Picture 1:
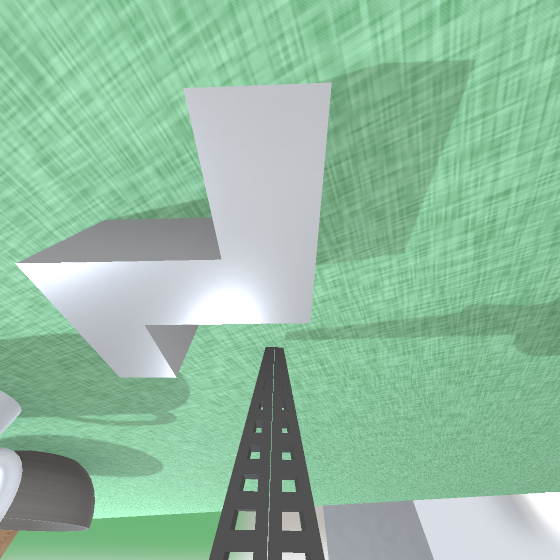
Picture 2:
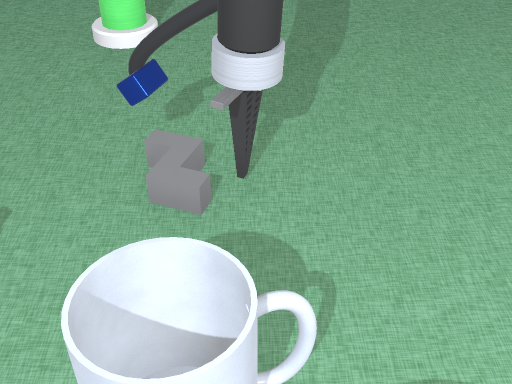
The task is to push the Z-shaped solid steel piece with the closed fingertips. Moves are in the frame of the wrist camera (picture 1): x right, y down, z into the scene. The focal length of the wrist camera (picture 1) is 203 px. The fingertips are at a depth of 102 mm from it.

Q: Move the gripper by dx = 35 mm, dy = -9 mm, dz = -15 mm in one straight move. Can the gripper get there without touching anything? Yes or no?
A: Yes
